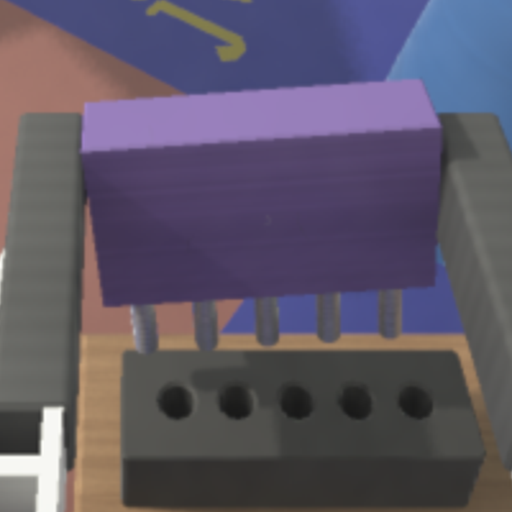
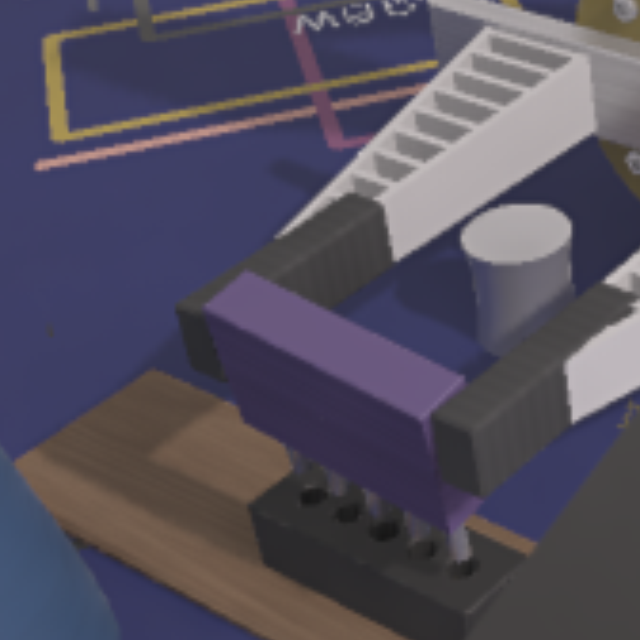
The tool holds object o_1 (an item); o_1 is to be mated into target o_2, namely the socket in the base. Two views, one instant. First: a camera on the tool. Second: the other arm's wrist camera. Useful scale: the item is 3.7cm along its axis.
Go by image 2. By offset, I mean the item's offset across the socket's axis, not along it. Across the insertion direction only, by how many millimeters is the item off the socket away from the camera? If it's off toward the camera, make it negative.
-6 mm

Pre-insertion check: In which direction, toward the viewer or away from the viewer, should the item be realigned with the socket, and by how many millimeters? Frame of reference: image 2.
Away from the viewer, 6 mm

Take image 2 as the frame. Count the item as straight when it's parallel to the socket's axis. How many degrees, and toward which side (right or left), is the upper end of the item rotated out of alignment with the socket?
3° to the left

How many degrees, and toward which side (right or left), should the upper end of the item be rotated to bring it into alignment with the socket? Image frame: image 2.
3° to the right

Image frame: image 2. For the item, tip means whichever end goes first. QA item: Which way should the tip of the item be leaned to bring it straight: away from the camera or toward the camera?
The tip should be leaned 10° toward the camera.
